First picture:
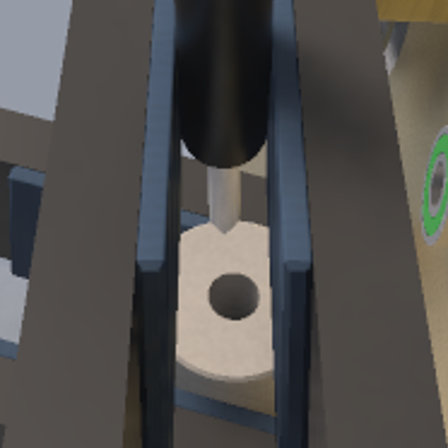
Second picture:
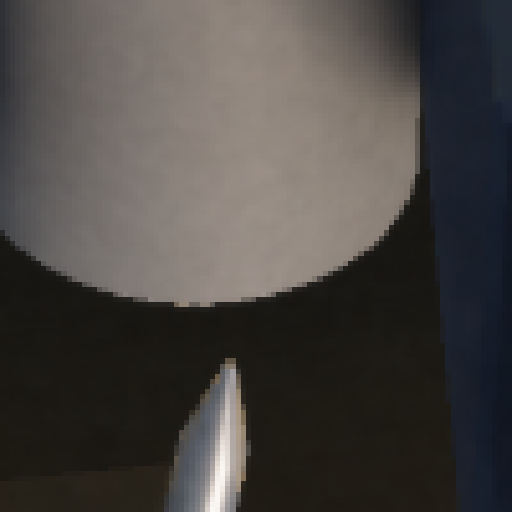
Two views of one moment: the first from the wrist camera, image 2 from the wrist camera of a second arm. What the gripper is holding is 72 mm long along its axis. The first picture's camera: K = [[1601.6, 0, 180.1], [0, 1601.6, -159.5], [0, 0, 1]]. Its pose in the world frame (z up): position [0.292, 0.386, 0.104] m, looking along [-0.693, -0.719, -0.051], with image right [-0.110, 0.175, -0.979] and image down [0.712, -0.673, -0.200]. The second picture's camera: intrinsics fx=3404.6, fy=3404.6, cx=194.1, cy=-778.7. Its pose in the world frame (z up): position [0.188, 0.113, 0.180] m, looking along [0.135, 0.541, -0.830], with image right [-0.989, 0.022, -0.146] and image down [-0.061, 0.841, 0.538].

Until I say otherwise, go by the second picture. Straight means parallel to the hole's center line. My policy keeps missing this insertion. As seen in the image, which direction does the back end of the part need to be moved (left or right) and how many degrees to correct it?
Right, 9 degrees

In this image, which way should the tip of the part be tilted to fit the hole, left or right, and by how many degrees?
Left, 9 degrees

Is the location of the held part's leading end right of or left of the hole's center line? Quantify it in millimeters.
right, 2 mm

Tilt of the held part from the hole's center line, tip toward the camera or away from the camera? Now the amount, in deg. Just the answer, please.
away, 1 degree

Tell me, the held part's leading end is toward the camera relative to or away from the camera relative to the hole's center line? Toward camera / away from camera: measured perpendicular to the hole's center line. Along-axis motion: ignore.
toward

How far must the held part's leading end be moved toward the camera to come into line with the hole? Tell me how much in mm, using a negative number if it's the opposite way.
-2
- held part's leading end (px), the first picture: (224, 232)
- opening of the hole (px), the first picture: (233, 296)
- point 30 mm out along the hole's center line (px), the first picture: (249, 143)
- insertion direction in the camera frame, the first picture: [-0.03, 0.70, 0.72]
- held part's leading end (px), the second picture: (230, 364)
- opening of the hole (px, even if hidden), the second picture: (194, 154)
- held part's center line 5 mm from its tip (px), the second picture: (212, 450)
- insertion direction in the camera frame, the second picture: [0.00, -0.91, -0.41]
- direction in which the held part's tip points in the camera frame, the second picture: [0.16, -0.90, -0.40]
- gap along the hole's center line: 10 mm
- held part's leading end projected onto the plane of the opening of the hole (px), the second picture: (231, 184)
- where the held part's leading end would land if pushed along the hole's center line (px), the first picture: (220, 279)

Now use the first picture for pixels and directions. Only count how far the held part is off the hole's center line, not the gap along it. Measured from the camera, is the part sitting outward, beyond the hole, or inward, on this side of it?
Outward

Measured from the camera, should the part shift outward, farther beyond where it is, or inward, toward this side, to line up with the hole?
Inward

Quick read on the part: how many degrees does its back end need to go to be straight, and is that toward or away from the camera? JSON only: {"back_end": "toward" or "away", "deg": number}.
{"back_end": "away", "deg": 9}

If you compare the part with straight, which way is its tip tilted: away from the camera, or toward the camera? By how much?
Away from the camera, 9 degrees
